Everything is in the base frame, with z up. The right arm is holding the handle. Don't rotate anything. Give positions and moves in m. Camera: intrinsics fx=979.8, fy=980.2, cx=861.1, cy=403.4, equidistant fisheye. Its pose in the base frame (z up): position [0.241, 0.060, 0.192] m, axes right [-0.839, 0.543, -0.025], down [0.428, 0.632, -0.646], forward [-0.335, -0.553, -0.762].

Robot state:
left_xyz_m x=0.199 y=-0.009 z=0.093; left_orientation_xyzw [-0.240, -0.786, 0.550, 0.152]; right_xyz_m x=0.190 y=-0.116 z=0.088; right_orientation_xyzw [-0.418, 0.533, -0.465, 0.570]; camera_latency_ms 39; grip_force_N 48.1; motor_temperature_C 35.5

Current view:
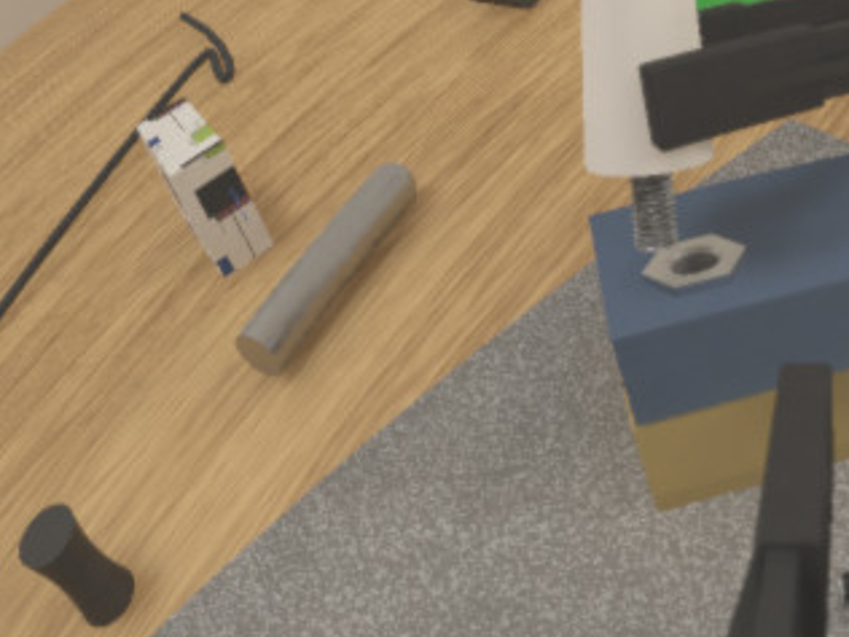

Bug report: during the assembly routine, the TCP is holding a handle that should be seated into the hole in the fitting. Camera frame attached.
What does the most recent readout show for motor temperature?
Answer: 35.5 C

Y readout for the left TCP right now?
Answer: -0.009
